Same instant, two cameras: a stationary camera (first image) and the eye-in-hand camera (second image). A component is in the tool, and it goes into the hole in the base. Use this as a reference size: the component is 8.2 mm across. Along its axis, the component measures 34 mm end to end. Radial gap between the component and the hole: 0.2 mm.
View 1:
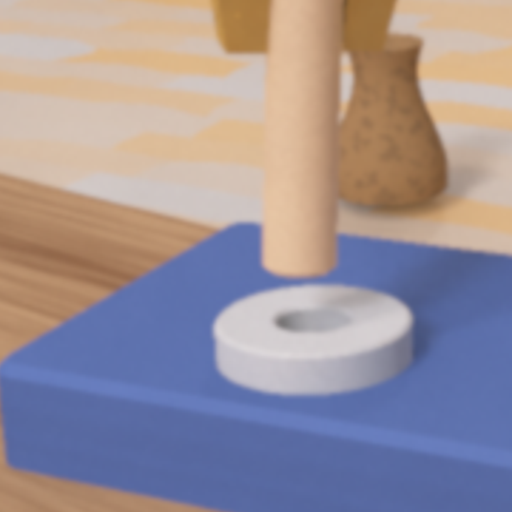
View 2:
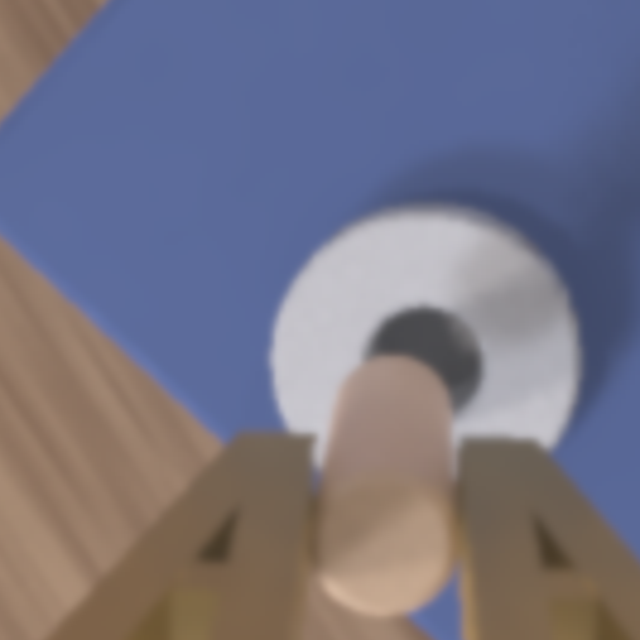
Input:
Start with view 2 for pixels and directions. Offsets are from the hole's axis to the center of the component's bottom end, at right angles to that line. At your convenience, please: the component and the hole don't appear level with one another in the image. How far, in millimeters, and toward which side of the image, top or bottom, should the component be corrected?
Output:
Toward the top, 1.8 mm

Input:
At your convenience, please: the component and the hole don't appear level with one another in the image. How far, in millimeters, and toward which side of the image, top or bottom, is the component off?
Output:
Toward the bottom, 1.8 mm

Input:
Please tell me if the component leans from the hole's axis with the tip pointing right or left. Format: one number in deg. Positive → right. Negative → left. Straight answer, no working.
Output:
-4

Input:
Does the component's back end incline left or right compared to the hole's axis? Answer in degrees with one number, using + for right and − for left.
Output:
+4

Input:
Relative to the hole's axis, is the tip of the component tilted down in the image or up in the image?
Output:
down

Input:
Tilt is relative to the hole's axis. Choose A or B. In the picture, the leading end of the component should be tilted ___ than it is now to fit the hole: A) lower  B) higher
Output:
B
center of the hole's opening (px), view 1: (313, 318)
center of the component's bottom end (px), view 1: (299, 268)
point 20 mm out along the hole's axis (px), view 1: (305, 147)
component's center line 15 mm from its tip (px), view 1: (302, 135)
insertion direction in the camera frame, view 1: [0.06, 0.93, 0.37]
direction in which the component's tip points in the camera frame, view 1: [-0.01, 0.94, 0.33]
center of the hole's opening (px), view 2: (424, 365)
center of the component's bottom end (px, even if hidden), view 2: (392, 411)
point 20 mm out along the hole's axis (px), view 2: (402, 433)
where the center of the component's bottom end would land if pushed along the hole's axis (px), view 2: (400, 389)
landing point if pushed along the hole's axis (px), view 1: (302, 325)

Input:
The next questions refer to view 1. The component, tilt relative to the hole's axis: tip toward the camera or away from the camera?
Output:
toward

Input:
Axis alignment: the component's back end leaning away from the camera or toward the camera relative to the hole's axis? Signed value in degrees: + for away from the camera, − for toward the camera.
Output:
+3

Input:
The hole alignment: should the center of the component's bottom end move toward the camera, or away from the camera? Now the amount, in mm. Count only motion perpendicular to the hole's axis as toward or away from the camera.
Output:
away, 2.2 mm

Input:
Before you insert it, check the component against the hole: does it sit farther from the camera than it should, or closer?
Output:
Closer

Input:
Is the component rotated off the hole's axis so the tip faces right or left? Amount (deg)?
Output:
left, 4°
